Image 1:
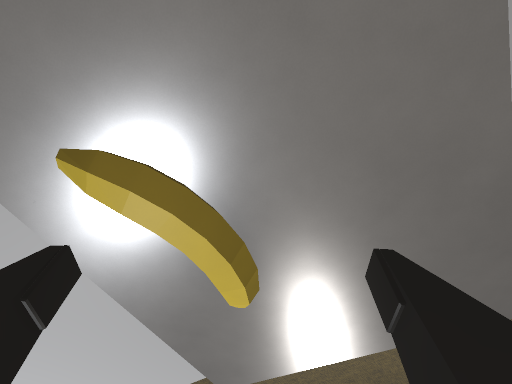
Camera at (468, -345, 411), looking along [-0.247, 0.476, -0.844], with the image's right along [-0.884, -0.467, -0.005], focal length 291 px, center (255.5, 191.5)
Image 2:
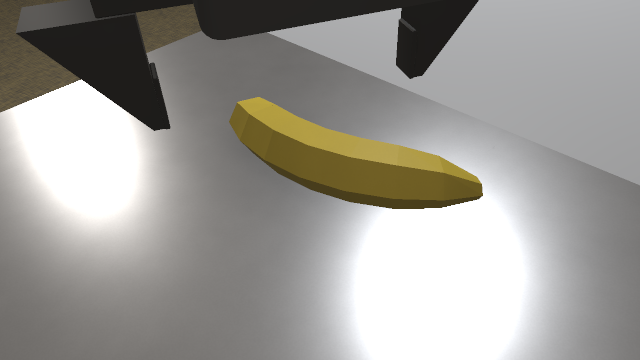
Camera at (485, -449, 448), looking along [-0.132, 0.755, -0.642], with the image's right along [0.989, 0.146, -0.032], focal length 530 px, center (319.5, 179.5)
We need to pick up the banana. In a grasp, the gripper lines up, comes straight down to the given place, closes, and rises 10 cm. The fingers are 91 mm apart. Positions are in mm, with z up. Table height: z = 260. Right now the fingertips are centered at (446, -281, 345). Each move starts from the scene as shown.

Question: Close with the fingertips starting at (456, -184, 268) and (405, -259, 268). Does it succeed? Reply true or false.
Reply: true

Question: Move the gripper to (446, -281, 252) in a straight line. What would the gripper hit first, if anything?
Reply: The banana

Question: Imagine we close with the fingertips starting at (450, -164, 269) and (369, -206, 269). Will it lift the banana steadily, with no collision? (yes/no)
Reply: yes

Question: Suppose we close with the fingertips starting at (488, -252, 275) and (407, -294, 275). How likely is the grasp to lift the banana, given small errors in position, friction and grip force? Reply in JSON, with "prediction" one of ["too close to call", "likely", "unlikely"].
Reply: {"prediction": "unlikely"}

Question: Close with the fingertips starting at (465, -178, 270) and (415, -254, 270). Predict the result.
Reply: It's held firmly, and lifts cleanly.

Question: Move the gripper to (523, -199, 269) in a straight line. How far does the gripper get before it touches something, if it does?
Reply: About 100 mm
